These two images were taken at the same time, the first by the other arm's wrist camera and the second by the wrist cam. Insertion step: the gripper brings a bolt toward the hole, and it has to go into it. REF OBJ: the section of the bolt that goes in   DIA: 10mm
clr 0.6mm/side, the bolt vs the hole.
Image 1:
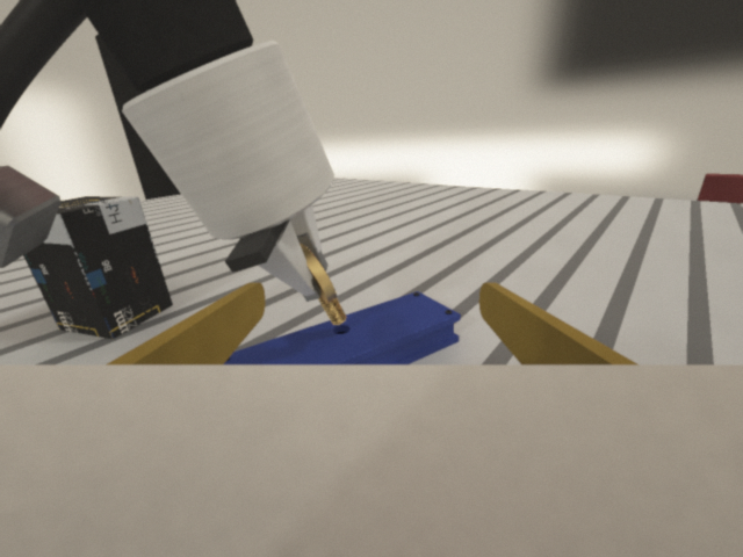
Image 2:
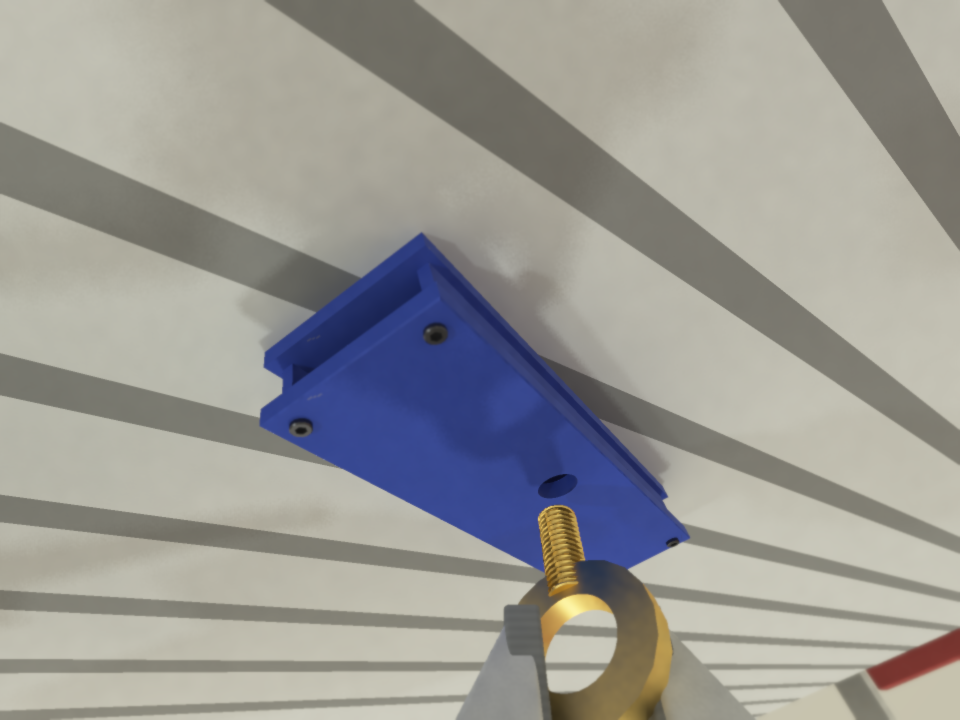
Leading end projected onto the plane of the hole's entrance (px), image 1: (340, 332)
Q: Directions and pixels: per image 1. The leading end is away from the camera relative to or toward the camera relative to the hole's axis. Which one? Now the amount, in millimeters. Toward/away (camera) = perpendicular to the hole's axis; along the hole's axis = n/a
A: Toward, 3.2 mm
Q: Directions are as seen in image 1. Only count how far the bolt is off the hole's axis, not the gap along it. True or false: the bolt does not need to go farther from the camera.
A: False
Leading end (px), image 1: (339, 319)
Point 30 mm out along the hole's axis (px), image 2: (599, 595)
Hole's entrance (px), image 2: (557, 486)
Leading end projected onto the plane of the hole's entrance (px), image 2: (546, 488)
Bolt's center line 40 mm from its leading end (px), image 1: (310, 268)
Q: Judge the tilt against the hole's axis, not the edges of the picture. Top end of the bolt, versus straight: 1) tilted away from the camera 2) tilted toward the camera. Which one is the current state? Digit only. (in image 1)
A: 2
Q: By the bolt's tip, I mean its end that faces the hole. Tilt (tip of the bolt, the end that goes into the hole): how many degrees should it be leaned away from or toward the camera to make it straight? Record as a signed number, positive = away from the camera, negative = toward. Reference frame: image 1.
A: -10°
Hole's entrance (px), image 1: (341, 329)
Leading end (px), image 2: (556, 518)
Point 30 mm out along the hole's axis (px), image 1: (337, 286)
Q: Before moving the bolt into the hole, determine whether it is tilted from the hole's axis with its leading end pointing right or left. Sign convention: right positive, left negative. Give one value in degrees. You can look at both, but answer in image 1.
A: +19
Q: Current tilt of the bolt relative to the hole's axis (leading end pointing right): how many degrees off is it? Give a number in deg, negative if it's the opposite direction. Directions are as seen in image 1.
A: +19
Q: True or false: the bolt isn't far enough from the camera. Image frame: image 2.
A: True
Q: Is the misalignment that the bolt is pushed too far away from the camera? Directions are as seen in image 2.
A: No
